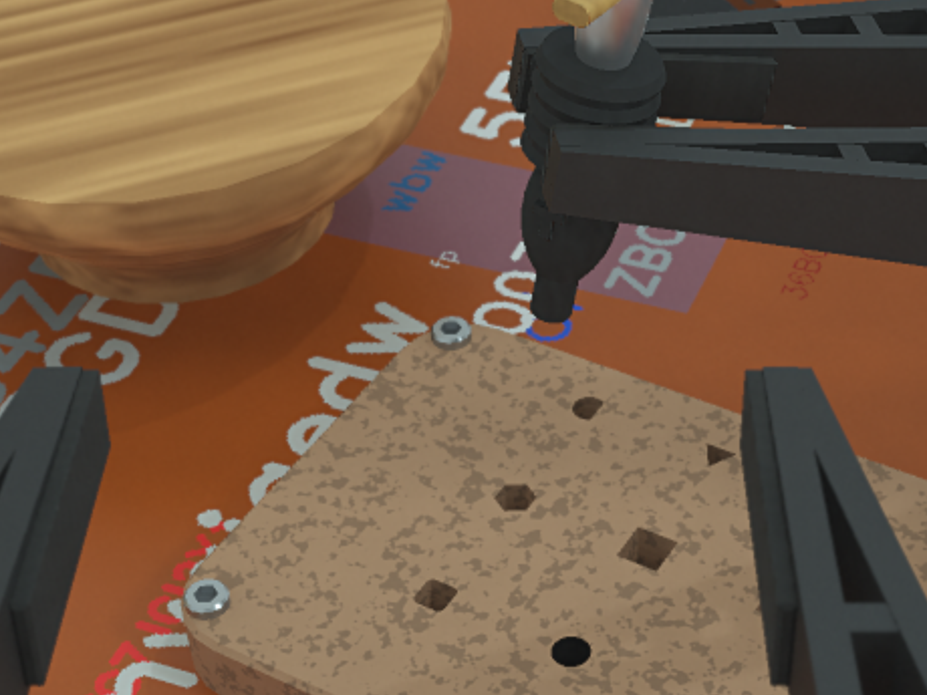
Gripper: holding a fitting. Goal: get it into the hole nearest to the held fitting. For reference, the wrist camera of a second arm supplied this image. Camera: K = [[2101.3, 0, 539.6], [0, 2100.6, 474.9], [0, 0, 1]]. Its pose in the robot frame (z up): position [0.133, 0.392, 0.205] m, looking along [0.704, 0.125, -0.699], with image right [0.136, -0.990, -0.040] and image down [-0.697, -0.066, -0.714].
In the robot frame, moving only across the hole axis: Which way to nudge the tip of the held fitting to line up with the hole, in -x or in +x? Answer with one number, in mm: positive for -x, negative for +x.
5.3
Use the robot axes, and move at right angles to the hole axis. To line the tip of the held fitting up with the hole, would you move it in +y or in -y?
-y
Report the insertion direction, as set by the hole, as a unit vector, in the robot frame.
[0.00, 0.00, -1.00]
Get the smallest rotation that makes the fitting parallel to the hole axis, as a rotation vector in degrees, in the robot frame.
[-11, -5, 0]
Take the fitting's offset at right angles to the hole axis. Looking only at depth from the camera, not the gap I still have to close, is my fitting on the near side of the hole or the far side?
It's on the far side.
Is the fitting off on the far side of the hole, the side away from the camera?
Yes
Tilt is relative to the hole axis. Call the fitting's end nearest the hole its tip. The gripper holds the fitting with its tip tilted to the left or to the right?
The tip is tilted to the left.
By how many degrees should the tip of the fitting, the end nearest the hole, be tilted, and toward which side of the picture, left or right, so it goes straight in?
11.6° to the right
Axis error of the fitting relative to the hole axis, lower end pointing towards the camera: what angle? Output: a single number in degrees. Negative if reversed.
2.7
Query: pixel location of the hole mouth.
x=571, y=651
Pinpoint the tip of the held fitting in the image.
x=550, y=310
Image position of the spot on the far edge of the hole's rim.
x=570, y=636
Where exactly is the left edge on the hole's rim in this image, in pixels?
x=550, y=652
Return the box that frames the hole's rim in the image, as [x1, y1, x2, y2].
[551, 636, 591, 667]
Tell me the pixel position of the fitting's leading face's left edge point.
x=529, y=308
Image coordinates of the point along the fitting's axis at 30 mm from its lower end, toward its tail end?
x=600, y=68
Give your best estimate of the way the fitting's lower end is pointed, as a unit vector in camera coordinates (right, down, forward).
[-0.16, 0.74, 0.65]
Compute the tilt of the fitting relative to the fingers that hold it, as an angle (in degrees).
90.0°
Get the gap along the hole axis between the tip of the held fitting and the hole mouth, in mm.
49.5 mm
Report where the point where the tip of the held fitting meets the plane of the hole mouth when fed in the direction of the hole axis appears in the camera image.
x=565, y=618
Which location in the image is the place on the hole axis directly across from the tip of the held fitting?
x=556, y=343
